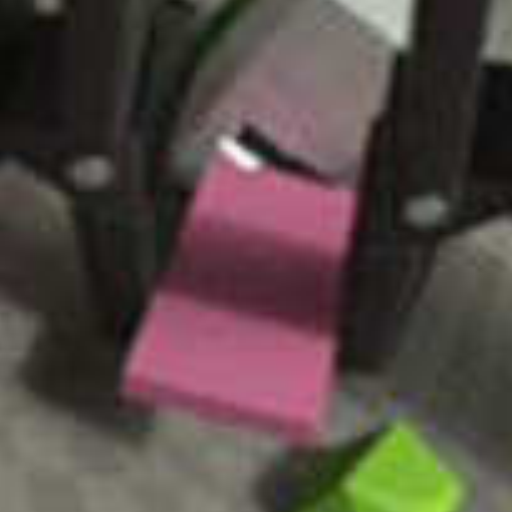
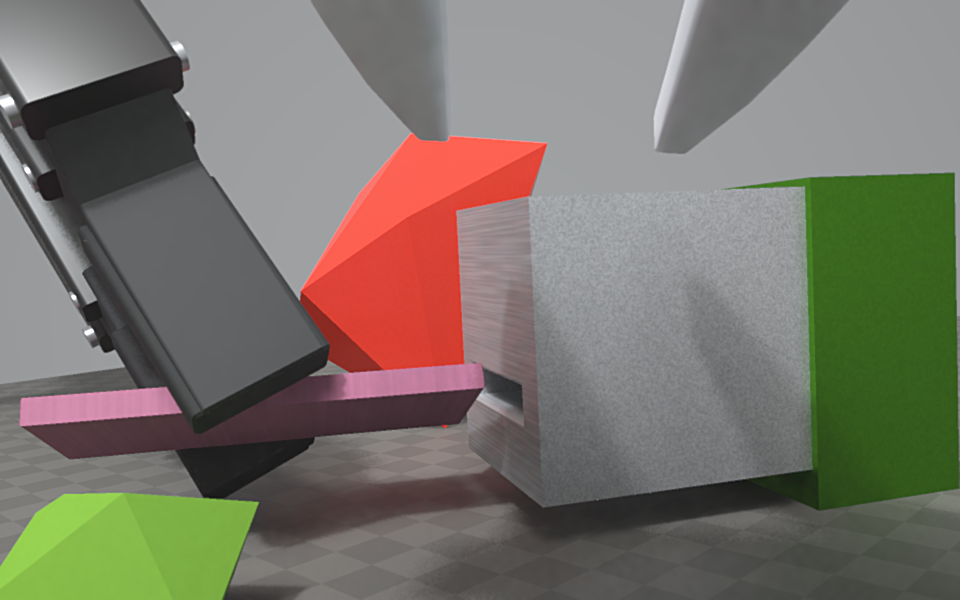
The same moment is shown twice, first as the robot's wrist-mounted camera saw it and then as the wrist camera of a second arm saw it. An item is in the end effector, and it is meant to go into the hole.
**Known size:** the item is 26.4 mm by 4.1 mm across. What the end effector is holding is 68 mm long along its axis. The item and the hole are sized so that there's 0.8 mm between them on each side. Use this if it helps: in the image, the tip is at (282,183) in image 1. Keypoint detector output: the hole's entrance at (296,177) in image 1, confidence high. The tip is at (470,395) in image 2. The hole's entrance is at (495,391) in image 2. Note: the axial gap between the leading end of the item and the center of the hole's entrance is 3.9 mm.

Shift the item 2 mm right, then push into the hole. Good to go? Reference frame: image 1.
No. Tilt the item's tail end 3 degrees right and 2 degrees away from the camera, pivoting on its tip. Twist it 24 degrees clockwise, as seen from its tail end. Then make that move, and slide it straight in.

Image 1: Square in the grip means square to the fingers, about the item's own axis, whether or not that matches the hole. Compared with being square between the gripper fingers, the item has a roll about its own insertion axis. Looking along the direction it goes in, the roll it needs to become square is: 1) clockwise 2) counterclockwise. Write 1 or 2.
2

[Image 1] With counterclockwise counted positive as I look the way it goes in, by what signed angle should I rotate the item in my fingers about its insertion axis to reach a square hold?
8°
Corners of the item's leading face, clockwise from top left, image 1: (213,153), (356,193), (349,213), (209,173)
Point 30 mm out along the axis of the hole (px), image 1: (285,266)
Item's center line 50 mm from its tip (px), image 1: (240,336)
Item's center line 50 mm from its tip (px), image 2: (165,421)
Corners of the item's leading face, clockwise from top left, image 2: (482,362), (485,387), (460,423), (457,402)
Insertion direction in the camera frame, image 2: [0.96, -0.07, 0.28]
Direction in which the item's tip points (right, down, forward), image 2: [0.98, -0.06, 0.21]
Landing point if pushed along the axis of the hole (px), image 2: (491,393)
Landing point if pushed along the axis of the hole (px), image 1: (283,173)
